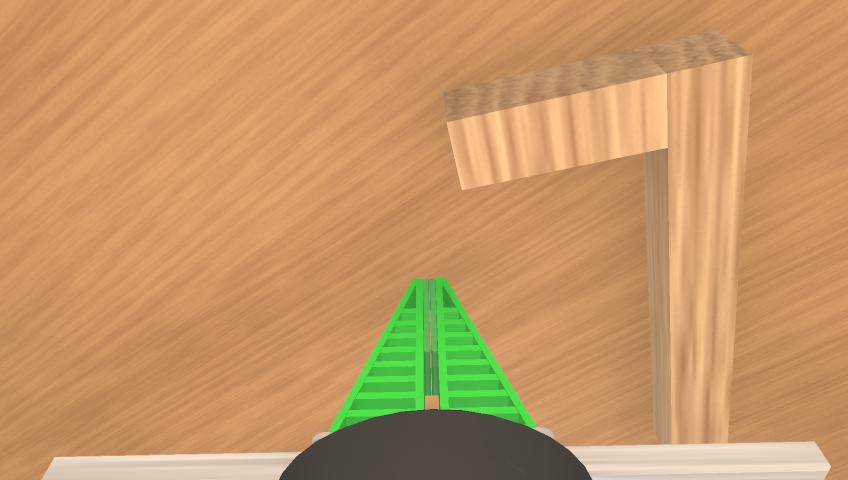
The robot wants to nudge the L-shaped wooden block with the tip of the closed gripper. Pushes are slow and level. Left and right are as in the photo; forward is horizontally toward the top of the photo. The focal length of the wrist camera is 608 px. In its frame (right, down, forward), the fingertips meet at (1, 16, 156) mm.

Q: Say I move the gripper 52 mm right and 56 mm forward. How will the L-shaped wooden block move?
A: It slides, and turns clockwise by about 20° (seen from above).
